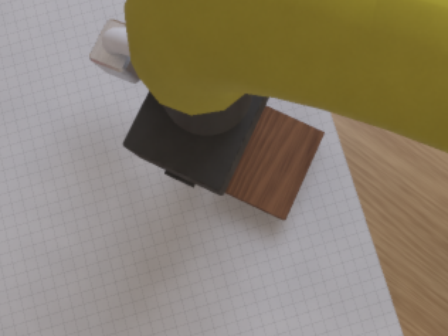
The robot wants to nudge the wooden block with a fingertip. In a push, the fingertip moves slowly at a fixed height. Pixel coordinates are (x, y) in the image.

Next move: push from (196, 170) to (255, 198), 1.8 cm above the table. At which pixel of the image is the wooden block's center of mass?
(271, 162)

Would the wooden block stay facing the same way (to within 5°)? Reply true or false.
false
